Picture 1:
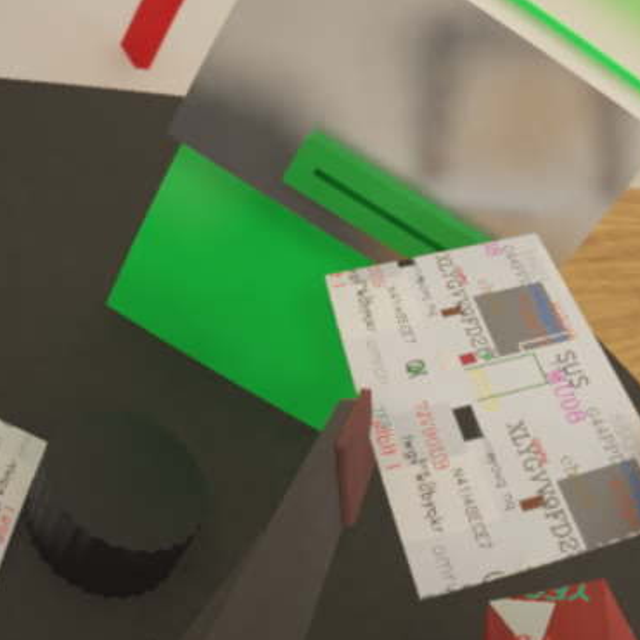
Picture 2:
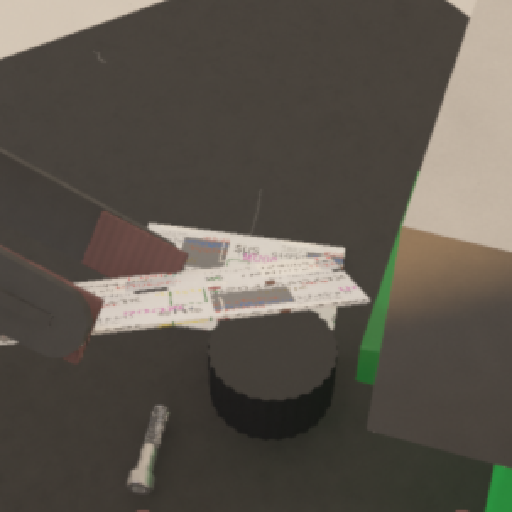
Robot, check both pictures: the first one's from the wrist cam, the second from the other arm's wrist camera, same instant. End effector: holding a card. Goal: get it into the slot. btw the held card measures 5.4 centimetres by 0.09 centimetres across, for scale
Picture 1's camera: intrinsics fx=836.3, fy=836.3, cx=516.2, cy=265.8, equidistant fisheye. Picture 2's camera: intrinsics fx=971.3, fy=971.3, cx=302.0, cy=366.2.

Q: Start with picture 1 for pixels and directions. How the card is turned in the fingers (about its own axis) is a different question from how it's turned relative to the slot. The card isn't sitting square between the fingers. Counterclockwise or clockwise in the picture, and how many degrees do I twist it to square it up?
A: Counterclockwise, 3°
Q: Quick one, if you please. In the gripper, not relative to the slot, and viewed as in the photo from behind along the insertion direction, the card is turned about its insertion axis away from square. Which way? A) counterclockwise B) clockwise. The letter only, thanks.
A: B
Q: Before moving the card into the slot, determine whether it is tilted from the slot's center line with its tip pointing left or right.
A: Left
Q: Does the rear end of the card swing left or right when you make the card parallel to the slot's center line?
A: Left
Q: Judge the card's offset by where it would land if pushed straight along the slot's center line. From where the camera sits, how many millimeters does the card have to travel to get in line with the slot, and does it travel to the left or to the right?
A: 8.2 mm, to the left
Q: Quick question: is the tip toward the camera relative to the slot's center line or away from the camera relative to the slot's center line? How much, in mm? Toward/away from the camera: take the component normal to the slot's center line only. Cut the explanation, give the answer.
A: Away, 0.6 mm
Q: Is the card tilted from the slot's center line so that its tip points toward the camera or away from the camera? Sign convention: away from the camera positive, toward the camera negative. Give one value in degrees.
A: -10
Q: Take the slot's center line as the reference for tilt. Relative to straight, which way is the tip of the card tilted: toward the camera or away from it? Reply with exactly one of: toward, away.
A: toward
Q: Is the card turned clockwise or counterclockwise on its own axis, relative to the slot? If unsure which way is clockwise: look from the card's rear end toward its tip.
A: Counterclockwise
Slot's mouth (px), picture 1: [406, 228]
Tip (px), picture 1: [433, 254]
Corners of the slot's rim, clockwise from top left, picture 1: [317, 168], [496, 280], [492, 285], [313, 174]
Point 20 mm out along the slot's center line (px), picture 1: [395, 263]
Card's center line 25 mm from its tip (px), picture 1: [462, 326]
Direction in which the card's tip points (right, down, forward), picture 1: [-0.34, -0.65, 0.68]
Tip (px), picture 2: [347, 276]
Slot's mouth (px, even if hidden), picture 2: [389, 269]
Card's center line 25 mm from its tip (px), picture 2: [253, 287]
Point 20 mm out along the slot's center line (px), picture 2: [317, 251]
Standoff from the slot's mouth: 9.5 mm
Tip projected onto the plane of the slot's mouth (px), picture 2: [383, 285]
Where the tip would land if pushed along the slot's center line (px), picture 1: [436, 238]
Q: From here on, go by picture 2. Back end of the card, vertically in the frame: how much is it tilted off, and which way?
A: 20°, down
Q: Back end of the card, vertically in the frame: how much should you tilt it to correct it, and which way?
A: 20°, up
